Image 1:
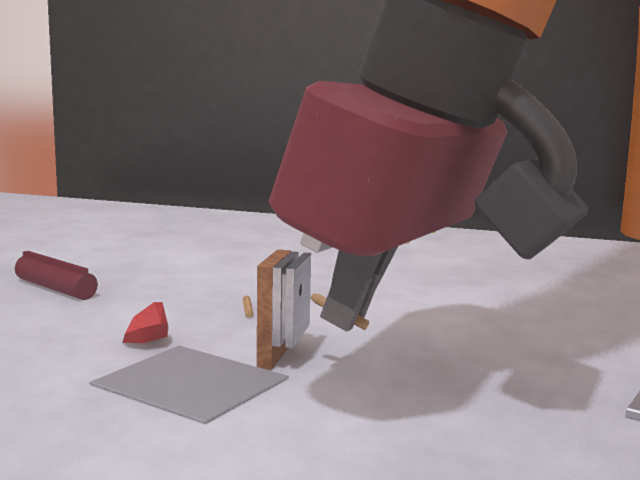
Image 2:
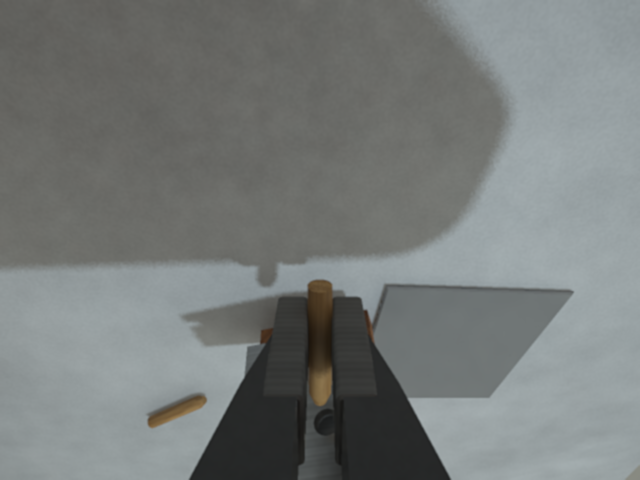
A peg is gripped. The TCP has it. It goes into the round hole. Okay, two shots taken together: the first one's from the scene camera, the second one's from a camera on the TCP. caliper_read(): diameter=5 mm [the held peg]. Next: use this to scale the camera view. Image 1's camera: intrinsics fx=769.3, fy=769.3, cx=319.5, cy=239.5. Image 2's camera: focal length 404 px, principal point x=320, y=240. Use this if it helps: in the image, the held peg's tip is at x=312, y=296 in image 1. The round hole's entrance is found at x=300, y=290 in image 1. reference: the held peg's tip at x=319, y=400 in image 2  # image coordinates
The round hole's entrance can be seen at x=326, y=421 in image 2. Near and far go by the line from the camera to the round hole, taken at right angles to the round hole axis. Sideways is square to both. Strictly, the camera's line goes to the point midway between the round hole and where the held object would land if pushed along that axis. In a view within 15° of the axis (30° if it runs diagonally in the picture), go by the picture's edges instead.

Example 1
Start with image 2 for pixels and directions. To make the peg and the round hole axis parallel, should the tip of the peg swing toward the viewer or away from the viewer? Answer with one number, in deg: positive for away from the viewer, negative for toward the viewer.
10

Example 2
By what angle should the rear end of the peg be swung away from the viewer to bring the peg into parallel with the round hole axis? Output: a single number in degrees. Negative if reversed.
-10

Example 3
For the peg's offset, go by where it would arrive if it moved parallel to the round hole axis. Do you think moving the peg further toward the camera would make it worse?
No

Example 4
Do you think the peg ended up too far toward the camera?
No

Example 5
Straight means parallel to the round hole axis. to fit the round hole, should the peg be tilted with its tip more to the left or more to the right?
right

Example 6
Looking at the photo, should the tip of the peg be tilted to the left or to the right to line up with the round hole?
To the right.
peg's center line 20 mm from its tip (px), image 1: x=347, y=315
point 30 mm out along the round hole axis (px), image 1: x=362, y=295
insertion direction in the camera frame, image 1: [-0.98, -0.07, 0.20]
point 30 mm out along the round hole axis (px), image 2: x=286, y=356
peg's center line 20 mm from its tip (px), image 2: x=319, y=329
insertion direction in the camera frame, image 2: [0.26, 0.70, 0.67]
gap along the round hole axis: 5.9 mm
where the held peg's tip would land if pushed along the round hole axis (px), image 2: x=326, y=411
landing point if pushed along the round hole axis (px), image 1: x=300, y=294

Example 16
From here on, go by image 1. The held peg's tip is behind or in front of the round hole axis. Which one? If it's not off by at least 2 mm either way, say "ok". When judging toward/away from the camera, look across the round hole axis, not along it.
ok

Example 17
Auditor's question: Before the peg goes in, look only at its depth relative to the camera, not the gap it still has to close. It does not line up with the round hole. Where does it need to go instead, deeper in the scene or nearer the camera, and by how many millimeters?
Nearer the camera, 0.6 mm
